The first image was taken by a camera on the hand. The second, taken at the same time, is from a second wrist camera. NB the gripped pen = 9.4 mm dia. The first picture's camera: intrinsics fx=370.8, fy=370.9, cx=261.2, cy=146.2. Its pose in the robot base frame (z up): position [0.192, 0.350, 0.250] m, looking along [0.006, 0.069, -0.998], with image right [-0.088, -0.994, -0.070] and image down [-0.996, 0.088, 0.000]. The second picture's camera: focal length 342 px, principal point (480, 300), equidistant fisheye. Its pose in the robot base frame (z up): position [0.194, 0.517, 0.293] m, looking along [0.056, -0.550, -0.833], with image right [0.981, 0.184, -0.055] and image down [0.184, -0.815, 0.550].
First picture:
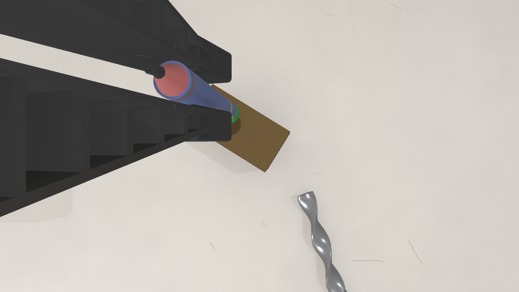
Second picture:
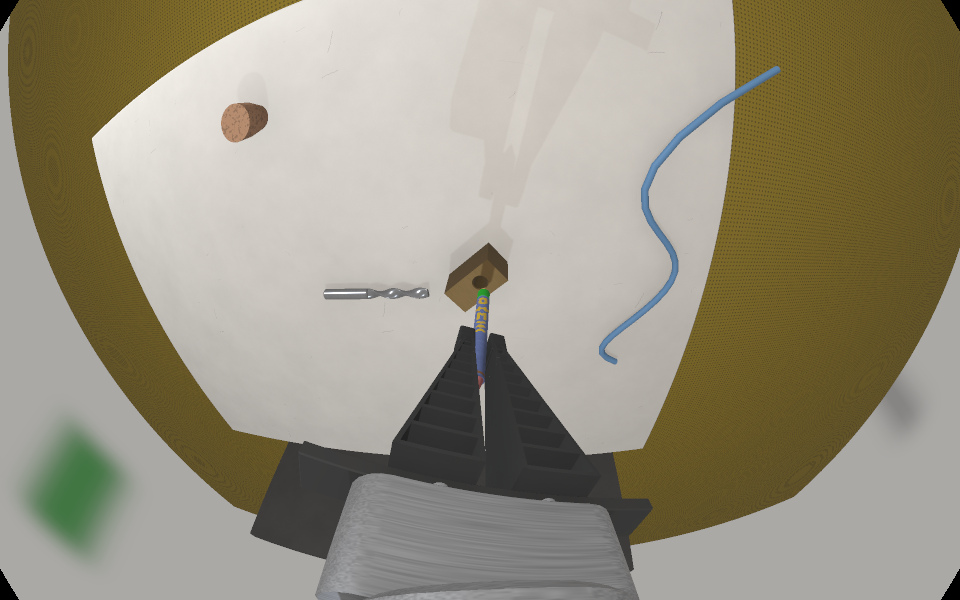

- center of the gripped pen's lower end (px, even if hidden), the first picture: (230, 113)
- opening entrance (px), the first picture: (228, 123)
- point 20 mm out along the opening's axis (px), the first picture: (222, 120)
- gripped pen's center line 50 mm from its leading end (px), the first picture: (208, 100)
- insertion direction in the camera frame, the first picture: [0.07, 0.00, 1.00]
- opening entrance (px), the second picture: (480, 282)
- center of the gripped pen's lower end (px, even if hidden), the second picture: (483, 293)
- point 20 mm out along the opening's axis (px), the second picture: (478, 296)
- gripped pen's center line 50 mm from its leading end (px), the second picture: (480, 334)
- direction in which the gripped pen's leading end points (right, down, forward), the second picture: [0.06, -0.55, 0.83]
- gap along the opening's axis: 10.3 mm
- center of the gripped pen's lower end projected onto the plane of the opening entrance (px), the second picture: (484, 286)
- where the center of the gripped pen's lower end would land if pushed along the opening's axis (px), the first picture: (233, 115)
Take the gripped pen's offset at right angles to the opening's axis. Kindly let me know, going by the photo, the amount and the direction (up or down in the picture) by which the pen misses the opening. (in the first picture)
Up, 4.1 mm
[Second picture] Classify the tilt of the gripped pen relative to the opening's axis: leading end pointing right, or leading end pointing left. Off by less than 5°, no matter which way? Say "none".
none
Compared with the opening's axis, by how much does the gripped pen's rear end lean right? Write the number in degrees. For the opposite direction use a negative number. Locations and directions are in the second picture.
0
